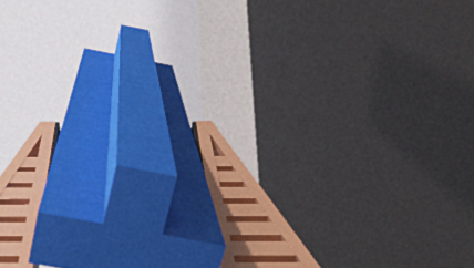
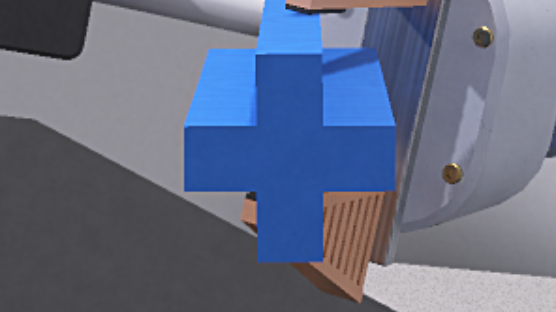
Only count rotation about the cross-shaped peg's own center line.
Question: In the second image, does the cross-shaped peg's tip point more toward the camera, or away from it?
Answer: Toward
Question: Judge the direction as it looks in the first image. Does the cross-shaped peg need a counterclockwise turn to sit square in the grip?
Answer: Yes
